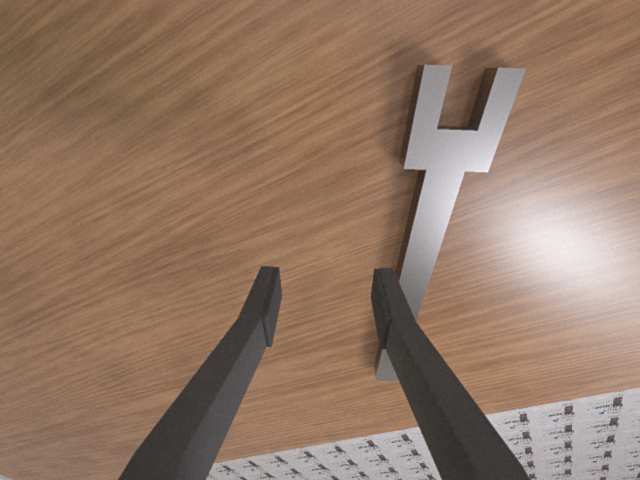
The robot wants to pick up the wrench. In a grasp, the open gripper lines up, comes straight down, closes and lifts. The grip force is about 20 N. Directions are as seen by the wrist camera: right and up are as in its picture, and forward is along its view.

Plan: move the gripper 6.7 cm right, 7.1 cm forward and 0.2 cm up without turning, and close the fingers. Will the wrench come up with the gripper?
Yes

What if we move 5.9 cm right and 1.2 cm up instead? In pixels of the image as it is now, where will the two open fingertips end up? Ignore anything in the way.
[407, 256] and [499, 257]

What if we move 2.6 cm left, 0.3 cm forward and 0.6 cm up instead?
[227, 267] and [316, 268]

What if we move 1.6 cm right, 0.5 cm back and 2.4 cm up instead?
[314, 229] and [409, 230]

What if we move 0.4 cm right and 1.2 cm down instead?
[290, 307] and [381, 308]

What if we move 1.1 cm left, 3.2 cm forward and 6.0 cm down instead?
[270, 376] and [342, 378]

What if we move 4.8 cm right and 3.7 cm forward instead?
[369, 272] and [440, 273]

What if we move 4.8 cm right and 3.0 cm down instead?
[385, 345] and [477, 347]

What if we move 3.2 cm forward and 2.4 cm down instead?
[288, 314] and [361, 315]
